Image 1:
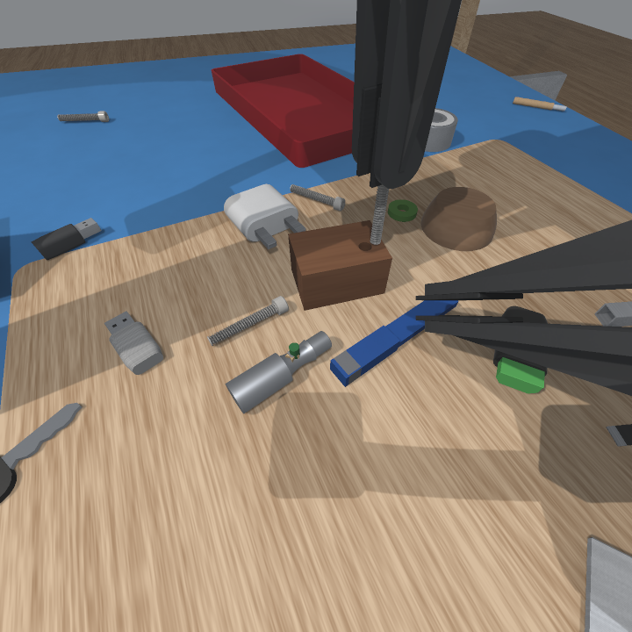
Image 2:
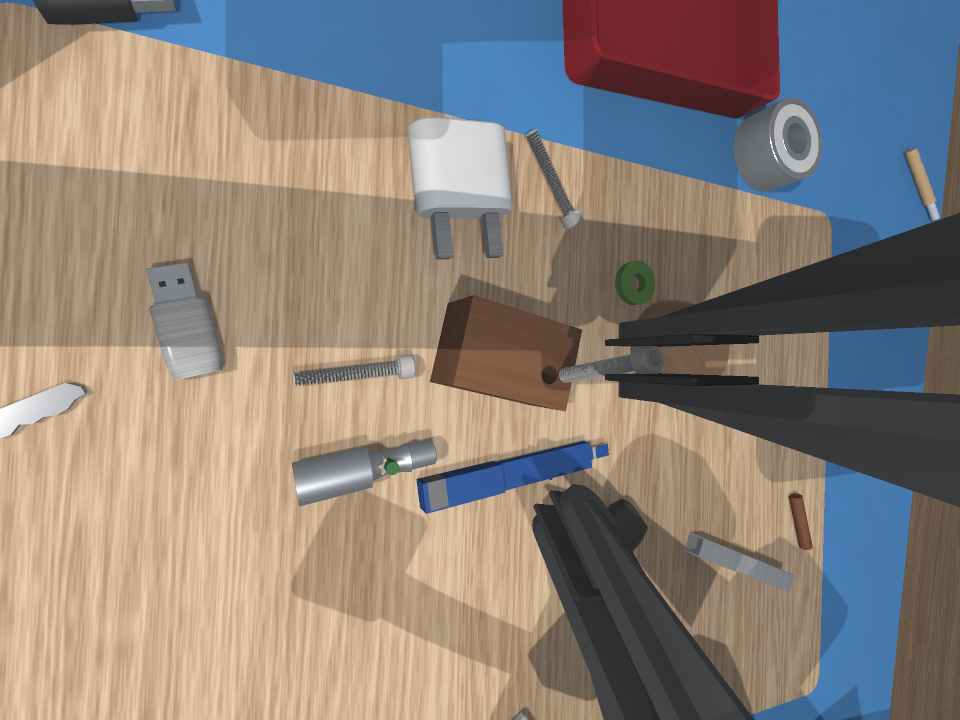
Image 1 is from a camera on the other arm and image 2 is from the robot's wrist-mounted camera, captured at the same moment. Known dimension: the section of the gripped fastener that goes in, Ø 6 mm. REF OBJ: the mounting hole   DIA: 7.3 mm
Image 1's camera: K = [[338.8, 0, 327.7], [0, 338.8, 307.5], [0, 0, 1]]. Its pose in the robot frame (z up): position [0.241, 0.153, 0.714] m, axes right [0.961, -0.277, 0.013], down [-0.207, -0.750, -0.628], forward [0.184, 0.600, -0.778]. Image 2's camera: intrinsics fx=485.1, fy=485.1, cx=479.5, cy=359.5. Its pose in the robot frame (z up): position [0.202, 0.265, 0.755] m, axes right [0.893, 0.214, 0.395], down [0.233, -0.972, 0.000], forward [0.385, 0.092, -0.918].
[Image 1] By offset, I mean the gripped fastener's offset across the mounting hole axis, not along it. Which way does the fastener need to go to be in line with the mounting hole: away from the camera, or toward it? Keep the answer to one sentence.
It needs to go toward the camera.
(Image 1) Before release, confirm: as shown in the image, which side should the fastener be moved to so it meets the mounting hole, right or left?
Left
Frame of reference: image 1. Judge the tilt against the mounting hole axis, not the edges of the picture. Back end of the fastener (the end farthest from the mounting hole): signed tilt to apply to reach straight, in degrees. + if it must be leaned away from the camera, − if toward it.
-10.8°
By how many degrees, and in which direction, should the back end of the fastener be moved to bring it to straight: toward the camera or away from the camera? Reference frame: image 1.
10.8°, toward the camera
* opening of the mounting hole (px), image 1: (365, 246)
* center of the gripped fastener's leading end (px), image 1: (375, 242)
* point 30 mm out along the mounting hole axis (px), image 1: (371, 197)
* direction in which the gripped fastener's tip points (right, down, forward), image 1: [-0.04, 0.76, 0.65]
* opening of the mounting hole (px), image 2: (549, 375)
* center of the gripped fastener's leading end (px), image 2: (564, 375)
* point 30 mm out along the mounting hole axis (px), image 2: (596, 377)
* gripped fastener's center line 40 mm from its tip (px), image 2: (643, 360)
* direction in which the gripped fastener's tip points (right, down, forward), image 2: [-0.49, 0.15, 0.86]
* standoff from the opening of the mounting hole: 0.6 mm
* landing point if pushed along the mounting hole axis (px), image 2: (563, 375)
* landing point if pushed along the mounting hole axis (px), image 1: (375, 243)
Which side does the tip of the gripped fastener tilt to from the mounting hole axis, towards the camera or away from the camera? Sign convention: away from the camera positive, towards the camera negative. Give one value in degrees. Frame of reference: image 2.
-6.2
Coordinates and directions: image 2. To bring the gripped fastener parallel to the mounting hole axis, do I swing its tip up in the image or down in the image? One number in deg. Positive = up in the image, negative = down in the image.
8.8
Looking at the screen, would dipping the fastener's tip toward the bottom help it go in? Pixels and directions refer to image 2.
No
